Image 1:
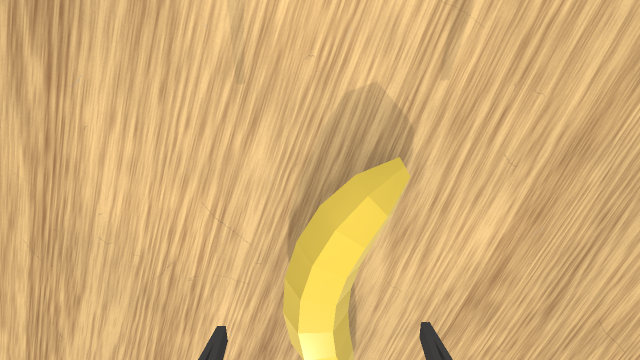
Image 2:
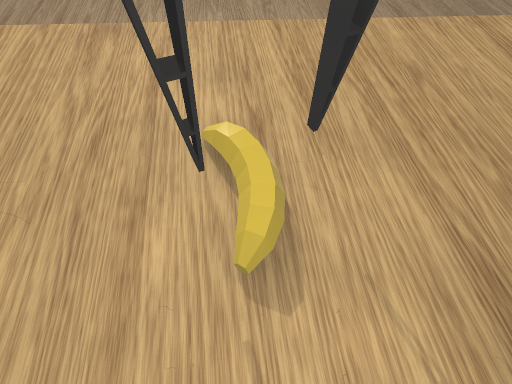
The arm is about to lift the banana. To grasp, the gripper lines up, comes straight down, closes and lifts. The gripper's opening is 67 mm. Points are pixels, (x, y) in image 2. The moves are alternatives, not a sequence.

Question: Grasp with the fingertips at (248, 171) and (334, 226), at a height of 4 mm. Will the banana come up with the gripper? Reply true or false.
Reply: false

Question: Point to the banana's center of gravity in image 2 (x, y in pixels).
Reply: (249, 178)

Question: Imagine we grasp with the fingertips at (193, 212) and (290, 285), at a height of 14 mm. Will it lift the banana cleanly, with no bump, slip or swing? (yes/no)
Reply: no
